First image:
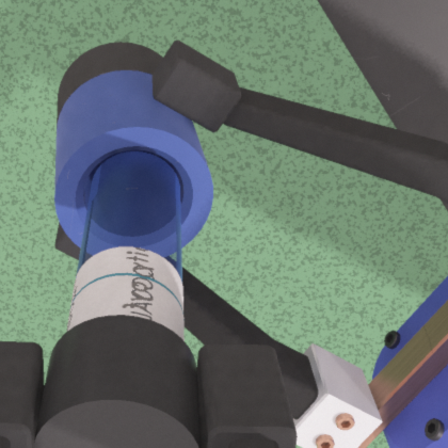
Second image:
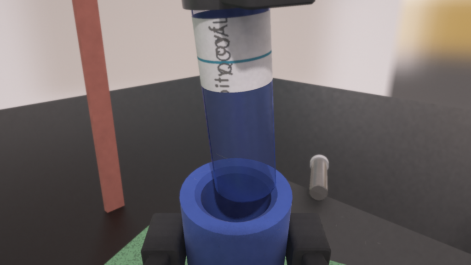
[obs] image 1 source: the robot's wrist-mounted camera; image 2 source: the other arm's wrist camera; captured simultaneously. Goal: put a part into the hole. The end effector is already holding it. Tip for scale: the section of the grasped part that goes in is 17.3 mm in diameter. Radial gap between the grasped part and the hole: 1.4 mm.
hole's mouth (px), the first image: (134, 198)
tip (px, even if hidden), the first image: (135, 187)
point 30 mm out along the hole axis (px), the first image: (148, 293)
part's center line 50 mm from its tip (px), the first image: (122, 379)
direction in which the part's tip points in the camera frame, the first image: [0.06, -0.48, 0.88]
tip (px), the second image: (245, 184)
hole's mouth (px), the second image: (236, 191)
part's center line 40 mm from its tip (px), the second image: (233, 43)
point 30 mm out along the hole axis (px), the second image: (236, 94)
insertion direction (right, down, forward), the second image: [0.00, 0.85, 0.53]
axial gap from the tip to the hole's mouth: 1.0 mm
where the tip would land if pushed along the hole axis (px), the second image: (245, 187)
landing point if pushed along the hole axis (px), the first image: (135, 185)
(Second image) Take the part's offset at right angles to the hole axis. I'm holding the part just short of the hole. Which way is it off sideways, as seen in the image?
Right.
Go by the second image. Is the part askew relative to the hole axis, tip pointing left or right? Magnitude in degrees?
right, 5°
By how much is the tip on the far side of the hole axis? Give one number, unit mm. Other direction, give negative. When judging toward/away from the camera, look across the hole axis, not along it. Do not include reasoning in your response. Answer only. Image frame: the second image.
1.5
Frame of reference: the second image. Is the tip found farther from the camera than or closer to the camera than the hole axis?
farther
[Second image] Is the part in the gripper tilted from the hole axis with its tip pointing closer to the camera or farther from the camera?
closer
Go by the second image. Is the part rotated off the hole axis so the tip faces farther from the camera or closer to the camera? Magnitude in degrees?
closer, 5°
